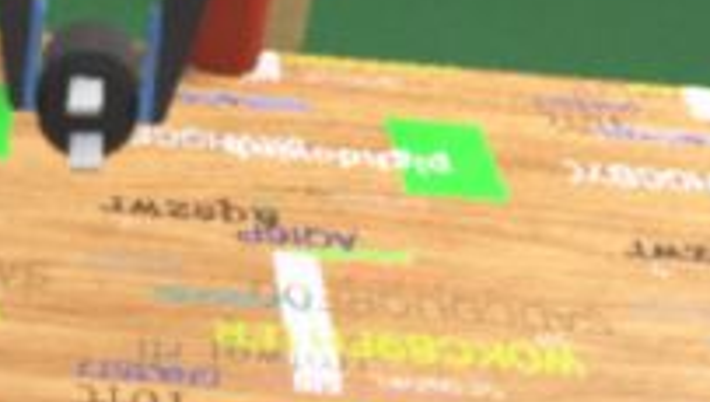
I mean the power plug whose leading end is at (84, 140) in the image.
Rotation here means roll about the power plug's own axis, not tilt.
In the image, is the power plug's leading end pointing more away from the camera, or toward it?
Toward

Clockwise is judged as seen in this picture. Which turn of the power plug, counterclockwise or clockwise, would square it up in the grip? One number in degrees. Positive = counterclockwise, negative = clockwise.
-6

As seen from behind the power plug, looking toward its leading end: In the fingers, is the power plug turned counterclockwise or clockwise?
Clockwise
